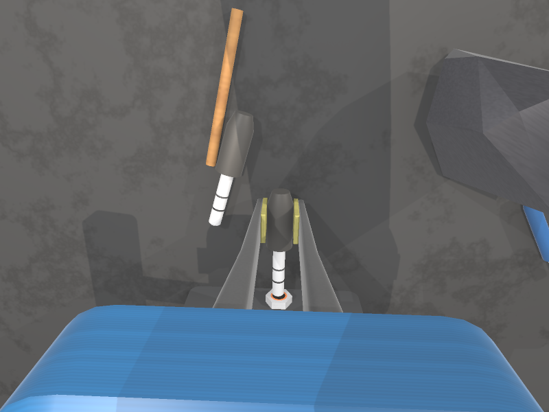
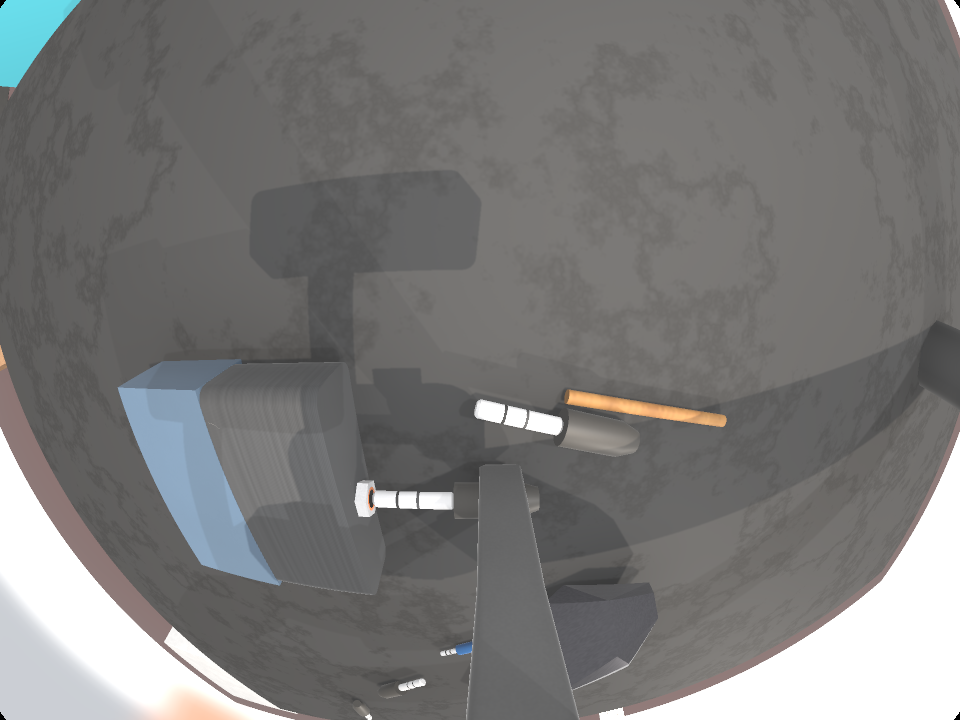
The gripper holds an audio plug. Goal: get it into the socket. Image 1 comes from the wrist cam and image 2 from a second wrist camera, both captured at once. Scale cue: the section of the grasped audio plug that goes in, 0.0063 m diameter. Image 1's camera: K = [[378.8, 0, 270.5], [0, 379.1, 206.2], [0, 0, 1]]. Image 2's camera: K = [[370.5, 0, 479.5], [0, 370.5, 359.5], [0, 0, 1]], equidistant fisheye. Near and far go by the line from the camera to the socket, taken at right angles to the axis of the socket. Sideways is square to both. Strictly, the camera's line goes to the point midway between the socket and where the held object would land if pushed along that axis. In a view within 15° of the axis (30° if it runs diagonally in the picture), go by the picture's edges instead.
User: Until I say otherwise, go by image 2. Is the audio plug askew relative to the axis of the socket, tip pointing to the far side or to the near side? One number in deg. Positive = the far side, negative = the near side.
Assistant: 0.0
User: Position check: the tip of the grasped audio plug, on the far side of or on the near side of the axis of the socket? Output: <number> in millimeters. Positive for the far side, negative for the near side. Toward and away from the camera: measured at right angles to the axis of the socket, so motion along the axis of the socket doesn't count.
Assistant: -0.7
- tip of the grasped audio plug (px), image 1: [277, 294]
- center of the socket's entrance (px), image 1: [278, 295]
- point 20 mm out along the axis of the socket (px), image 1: [279, 263]
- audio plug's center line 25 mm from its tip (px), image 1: [279, 254]
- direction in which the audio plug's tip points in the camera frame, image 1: [-0.02, 0.92, 0.38]
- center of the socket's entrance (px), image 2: [371, 498]
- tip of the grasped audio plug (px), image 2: [374, 498]
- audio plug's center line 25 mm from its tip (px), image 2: [440, 500]
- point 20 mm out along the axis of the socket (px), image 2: [424, 500]
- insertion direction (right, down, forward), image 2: [-1.00, 0.02, 0.00]
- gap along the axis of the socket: 1.2 mm
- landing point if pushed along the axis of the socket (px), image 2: [371, 498]
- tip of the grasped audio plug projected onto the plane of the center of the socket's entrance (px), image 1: [277, 295]
